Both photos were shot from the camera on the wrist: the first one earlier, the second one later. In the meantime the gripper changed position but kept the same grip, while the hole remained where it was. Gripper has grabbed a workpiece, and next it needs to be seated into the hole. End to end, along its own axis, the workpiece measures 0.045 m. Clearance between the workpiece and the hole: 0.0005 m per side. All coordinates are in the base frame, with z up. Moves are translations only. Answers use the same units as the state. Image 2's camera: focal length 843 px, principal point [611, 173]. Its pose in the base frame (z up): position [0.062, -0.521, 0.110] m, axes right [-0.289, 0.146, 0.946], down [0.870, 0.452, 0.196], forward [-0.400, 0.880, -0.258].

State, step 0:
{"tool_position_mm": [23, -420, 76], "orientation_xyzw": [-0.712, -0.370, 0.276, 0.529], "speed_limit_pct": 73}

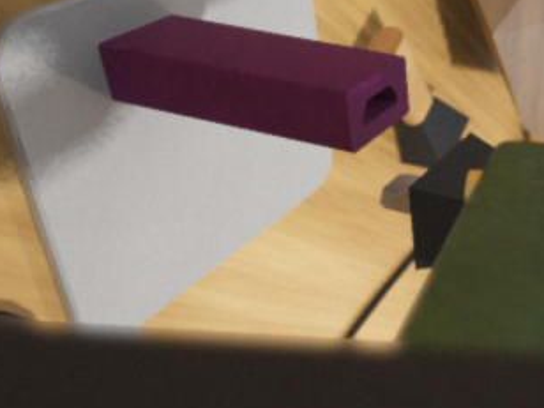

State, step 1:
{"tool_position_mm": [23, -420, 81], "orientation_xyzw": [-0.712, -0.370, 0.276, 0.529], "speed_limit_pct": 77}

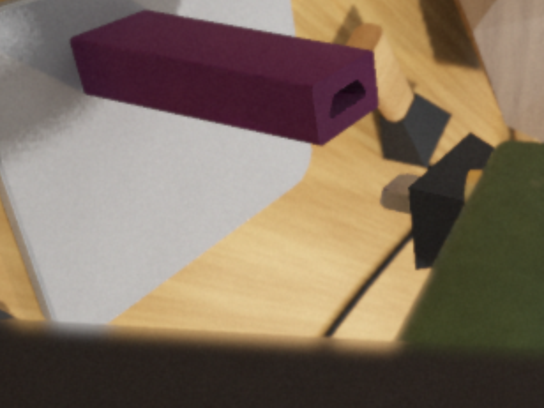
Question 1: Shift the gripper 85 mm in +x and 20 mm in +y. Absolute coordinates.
[108, -400, 81]

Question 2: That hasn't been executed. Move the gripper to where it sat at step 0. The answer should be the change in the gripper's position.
[0, 0, -5]

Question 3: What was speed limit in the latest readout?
77%
